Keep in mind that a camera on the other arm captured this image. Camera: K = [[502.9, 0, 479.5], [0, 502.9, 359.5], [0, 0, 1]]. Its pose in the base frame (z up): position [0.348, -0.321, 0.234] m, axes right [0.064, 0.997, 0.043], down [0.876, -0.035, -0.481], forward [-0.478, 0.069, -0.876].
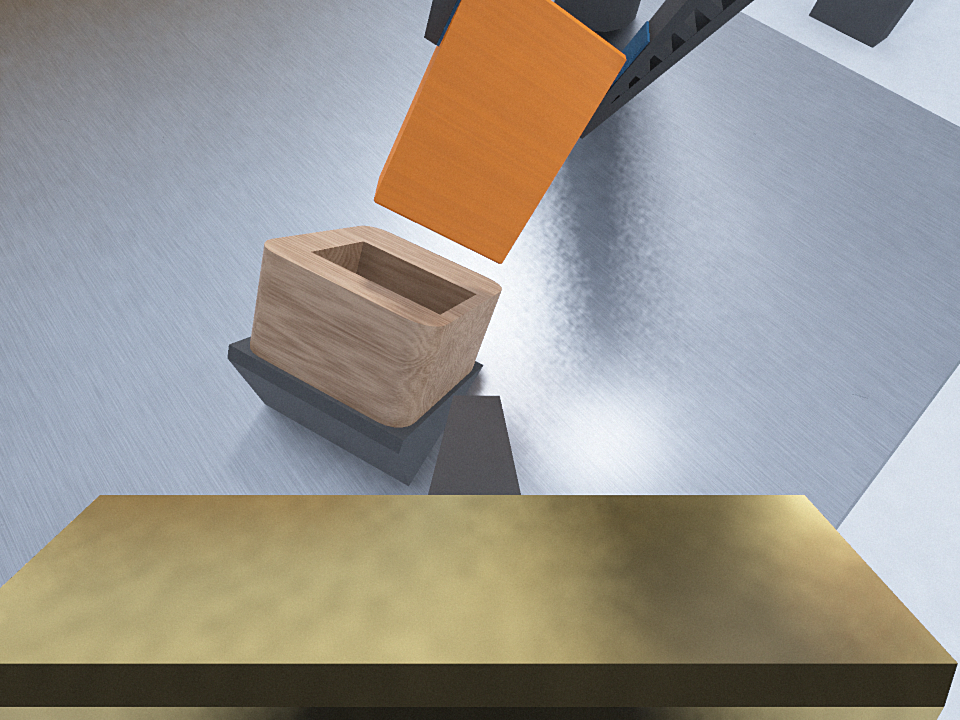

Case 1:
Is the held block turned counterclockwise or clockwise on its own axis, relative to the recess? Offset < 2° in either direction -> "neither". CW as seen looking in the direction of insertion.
counterclockwise
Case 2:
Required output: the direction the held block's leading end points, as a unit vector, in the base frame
[0.41, -0.48, -0.77]
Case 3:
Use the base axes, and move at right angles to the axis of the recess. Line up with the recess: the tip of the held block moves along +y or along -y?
-y
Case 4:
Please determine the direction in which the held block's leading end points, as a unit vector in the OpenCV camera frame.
[-0.49, 0.75, 0.45]
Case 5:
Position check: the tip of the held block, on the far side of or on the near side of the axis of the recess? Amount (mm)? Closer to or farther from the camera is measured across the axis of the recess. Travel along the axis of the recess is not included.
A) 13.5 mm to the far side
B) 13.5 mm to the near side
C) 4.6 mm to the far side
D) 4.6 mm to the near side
D
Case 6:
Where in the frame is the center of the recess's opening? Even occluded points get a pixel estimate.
(397, 274)
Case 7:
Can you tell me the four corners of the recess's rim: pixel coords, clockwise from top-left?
(310, 251), (363, 241), (476, 294), (440, 314)
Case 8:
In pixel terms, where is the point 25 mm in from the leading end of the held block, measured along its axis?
(469, 162)
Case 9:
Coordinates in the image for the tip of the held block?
(438, 221)
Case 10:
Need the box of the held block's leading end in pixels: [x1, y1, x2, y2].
[375, 181, 498, 264]
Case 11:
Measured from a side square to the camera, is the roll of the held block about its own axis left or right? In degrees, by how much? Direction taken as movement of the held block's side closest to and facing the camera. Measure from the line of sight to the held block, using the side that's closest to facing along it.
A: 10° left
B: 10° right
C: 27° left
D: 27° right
B
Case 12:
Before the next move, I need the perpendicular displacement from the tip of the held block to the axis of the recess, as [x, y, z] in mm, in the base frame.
[-5.9, -9.0, -0.2]
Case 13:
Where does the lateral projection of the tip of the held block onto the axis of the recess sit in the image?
(415, 211)
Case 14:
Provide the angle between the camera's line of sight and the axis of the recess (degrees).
71
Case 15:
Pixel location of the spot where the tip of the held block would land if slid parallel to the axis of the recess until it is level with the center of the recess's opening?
(419, 284)
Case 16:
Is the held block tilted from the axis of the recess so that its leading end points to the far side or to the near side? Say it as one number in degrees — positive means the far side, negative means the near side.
4
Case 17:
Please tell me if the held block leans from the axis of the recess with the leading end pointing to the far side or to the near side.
far side
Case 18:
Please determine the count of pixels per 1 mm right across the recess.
2.5
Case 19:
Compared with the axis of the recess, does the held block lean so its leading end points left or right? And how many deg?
10° left
